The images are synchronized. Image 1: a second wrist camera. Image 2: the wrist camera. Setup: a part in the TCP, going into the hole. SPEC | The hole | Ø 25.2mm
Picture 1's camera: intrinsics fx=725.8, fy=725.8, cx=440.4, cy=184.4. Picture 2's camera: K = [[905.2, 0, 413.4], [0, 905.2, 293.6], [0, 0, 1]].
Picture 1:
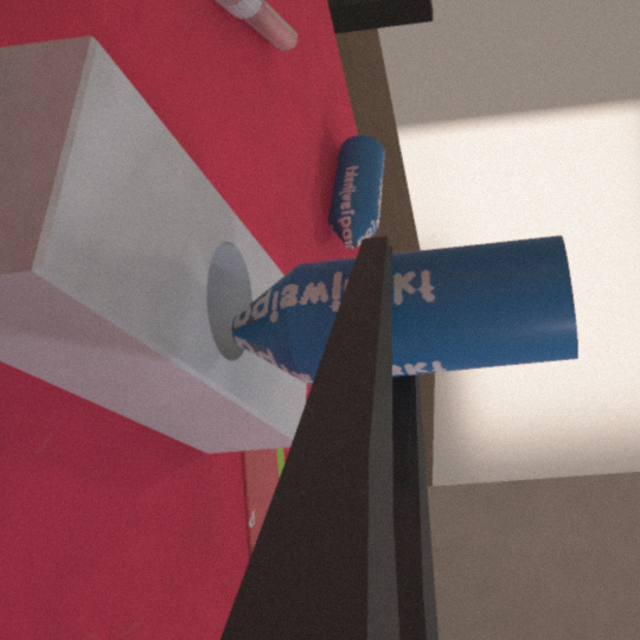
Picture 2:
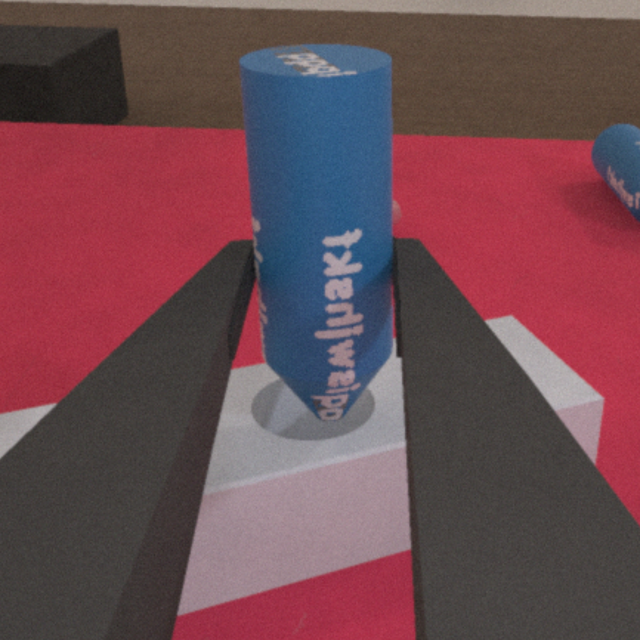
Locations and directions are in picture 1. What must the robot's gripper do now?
Shift the part 6.3 mm toward the top of the picture and 0.8 mm further from the camera. Then guide it straight in.
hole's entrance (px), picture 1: (231, 300)
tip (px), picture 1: (237, 330)
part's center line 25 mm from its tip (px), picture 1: (353, 318)
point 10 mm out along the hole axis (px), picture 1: (276, 296)
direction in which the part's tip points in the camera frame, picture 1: [-0.99, 0.12, 0.09]
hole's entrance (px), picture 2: (313, 404)
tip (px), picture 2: (330, 412)
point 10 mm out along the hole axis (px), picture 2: (312, 362)
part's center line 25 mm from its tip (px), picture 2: (325, 300)
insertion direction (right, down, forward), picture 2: [-0.02, 0.89, 0.45]
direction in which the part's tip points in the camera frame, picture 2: [-0.01, 0.90, 0.45]
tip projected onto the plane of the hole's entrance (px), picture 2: (330, 418)
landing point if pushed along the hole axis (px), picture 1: (231, 330)
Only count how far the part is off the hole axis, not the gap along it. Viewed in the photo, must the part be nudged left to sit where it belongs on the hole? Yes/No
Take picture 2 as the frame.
Yes
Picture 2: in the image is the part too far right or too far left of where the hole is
too far right
